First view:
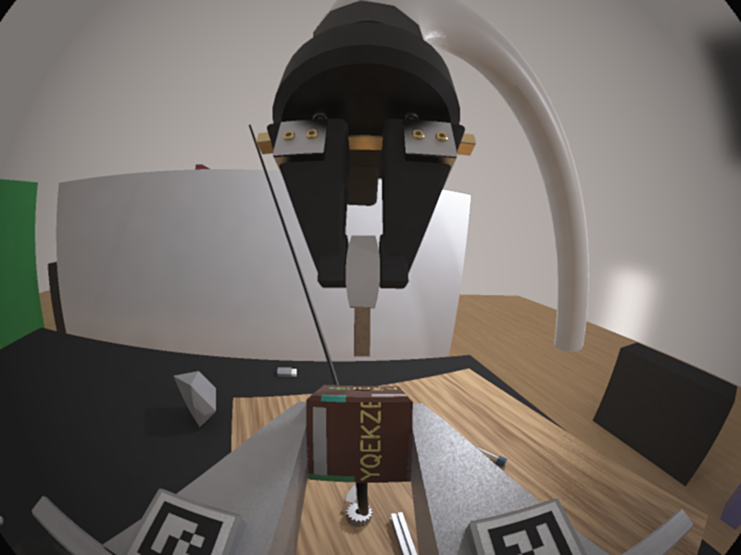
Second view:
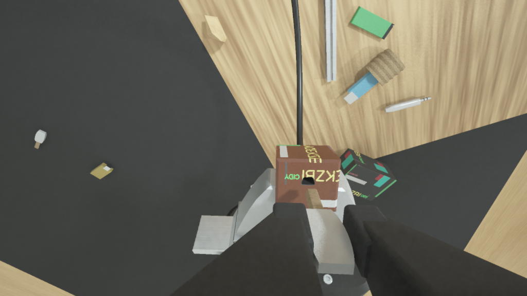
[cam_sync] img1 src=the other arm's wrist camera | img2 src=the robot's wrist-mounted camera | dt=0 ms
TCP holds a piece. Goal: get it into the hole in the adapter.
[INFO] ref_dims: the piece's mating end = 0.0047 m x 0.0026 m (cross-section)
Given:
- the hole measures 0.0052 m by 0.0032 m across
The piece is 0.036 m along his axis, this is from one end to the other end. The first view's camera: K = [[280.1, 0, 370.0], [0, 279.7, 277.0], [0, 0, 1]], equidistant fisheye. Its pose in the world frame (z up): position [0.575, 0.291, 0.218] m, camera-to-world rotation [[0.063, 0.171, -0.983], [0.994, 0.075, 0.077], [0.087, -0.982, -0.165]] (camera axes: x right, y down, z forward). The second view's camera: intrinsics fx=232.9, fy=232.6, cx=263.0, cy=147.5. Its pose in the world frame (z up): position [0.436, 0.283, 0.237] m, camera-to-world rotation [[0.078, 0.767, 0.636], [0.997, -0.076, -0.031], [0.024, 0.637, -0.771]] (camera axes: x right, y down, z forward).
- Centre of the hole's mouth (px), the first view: [361, 389]
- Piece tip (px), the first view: [361, 356]
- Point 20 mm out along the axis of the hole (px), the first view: [362, 320]
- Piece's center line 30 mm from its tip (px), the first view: [363, 256]
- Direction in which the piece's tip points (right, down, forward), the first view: [-0.01, 0.97, -0.25]
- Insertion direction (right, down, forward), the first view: [-0.01, 0.97, -0.25]
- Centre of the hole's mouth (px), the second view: [308, 181]
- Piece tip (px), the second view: [311, 191]
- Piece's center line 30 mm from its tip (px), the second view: [329, 248]
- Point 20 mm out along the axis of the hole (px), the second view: [316, 206]
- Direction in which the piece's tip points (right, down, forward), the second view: [0.06, -0.26, 0.96]
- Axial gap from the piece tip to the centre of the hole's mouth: 9.7 mm
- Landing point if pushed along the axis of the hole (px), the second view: [308, 181]
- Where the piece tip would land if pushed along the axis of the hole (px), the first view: [361, 389]
